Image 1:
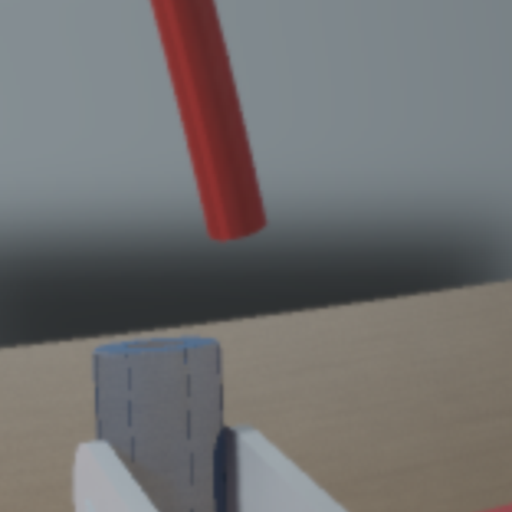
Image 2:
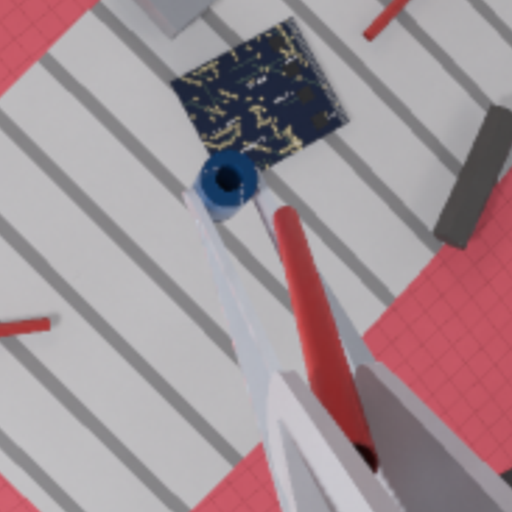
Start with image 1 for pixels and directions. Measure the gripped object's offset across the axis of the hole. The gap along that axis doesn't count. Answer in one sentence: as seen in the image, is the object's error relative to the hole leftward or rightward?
Its error is rightward.

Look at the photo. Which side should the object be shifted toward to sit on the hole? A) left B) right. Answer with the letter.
A

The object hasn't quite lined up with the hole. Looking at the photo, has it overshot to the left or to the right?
It has overshot to the right.

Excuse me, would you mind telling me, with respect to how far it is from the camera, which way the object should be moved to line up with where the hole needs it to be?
Farther from the camera

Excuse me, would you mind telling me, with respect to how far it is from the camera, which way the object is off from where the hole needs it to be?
Too near the camera

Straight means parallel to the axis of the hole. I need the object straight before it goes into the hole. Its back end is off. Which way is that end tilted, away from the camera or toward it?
Toward the camera.

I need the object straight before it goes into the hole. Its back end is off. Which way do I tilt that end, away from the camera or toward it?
Away from the camera.

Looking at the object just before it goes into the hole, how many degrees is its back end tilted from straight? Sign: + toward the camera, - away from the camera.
+17°

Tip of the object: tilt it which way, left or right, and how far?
9° to the left

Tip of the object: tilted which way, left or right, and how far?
9° to the right

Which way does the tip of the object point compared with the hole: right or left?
Right
